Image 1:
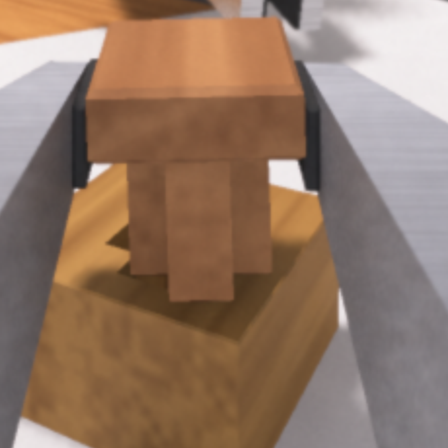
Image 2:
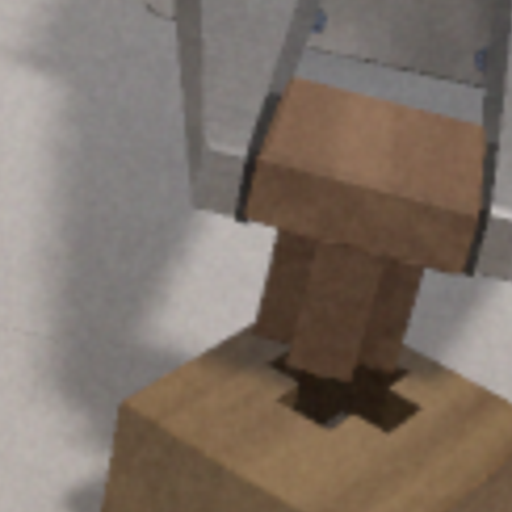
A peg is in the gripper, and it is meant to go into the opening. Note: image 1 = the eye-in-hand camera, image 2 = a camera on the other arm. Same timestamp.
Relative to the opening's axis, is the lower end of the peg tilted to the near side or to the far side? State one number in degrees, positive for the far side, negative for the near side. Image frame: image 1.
3

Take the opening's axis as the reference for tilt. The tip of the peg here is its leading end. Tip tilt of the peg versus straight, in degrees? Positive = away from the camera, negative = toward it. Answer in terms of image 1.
+3°

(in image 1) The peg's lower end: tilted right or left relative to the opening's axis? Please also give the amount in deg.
Right, 2°

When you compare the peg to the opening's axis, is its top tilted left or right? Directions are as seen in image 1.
Left

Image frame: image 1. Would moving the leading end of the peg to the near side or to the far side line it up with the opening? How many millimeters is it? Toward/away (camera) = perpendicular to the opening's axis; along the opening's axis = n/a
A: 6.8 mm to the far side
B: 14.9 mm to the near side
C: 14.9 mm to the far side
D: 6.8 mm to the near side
A

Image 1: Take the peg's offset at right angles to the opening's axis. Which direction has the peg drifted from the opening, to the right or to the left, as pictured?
It has drifted to the right.

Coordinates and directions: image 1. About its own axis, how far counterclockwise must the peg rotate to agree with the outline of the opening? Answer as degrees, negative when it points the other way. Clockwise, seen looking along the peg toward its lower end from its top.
-27
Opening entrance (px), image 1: (175, 246)
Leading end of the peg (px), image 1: (201, 258)
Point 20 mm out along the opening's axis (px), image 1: (175, 117)
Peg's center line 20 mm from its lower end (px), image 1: (196, 125)
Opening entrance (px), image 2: (344, 386)
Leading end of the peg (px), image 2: (326, 340)
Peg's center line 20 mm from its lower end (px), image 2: (360, 213)
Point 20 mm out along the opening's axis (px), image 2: (375, 260)
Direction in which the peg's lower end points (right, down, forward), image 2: [-0.13, 0.86, 0.49]
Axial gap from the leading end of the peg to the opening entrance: 2.1 mm
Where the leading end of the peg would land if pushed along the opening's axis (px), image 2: (323, 353)
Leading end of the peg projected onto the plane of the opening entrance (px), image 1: (201, 272)

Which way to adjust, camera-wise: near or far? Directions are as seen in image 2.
Near.

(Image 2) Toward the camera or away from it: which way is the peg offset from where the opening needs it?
Away
